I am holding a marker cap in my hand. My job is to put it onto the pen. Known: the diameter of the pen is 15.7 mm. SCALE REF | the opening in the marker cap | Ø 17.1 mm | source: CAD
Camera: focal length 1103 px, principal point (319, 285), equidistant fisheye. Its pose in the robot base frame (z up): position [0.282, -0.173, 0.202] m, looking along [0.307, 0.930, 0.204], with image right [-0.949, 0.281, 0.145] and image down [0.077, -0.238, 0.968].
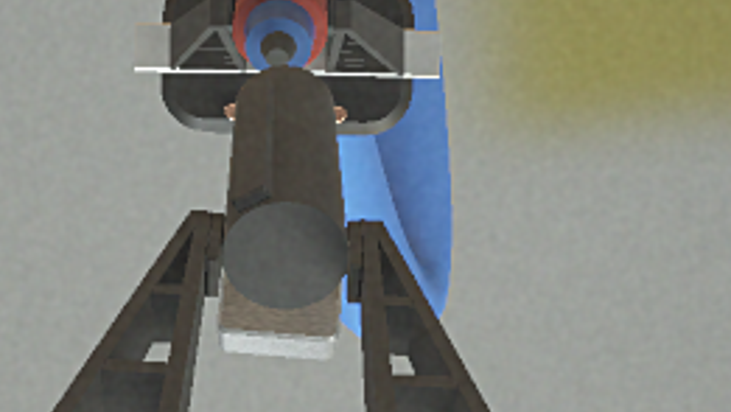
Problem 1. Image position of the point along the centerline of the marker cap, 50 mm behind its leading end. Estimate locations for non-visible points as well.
(285, 248)
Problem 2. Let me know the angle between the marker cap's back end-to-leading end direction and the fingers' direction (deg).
2 degrees
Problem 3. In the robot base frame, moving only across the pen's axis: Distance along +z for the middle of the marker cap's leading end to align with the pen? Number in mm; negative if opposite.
-0.5
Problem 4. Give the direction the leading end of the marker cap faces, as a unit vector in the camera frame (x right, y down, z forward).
[-0.03, -0.56, 0.83]
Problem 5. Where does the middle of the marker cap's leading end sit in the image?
(284, 110)
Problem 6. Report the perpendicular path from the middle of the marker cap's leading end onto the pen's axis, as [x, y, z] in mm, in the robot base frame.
[1.9, -0.7, -0.5]
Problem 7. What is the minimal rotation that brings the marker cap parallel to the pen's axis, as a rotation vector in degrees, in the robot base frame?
[-3, 2, 2]
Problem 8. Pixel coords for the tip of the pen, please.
(277, 59)
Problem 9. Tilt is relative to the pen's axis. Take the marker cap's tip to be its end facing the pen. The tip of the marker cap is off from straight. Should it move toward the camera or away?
toward
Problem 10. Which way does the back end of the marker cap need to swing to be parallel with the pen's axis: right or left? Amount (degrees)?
left, 1 degree
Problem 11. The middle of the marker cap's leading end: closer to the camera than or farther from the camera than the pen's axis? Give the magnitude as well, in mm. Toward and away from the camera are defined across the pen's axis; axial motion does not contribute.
farther, 0.1 mm
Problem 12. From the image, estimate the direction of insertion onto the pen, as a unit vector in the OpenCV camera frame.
[0.00, -0.61, 0.79]
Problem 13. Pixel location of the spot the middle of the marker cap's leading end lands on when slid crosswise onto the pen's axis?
(273, 109)
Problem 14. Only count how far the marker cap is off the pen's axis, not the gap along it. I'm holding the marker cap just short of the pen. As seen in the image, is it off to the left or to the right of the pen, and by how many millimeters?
To the right, 2.1 mm
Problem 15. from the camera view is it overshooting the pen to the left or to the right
to the right
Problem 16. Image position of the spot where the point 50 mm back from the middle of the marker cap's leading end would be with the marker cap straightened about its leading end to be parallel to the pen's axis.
(276, 265)
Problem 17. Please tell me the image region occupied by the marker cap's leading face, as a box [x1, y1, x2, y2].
[235, 64, 334, 154]
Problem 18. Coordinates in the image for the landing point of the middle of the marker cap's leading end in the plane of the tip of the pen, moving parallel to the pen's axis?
(287, 60)
